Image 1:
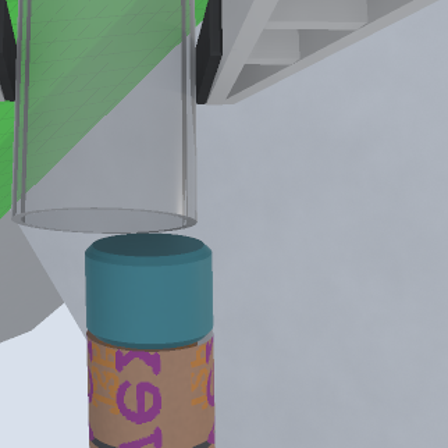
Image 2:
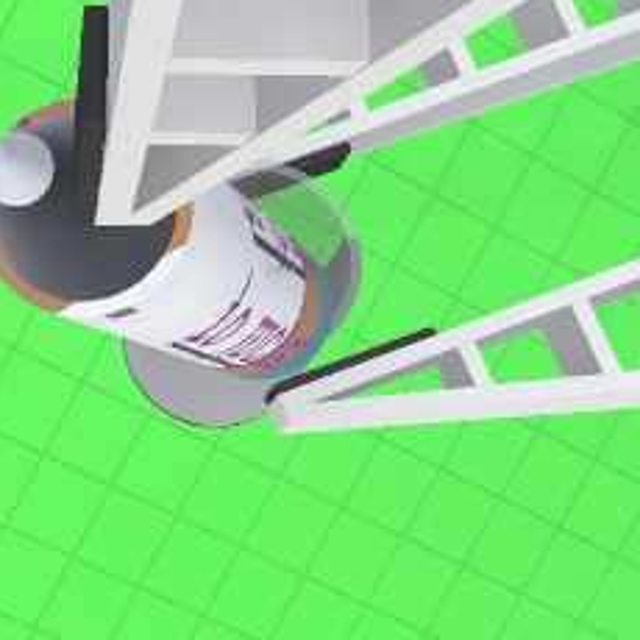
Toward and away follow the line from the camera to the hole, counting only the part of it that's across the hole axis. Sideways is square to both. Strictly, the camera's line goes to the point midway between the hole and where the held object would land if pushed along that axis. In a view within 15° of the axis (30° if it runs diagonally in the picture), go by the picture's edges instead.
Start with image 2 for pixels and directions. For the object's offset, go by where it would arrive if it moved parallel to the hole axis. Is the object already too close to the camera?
Yes
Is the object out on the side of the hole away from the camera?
No
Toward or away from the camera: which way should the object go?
Away from the camera
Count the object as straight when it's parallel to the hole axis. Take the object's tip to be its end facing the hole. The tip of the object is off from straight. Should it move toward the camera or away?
toward
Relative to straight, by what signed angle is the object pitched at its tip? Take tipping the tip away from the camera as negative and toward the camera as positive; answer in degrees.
-16°
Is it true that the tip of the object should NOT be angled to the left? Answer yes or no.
no
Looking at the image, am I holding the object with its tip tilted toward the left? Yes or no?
No
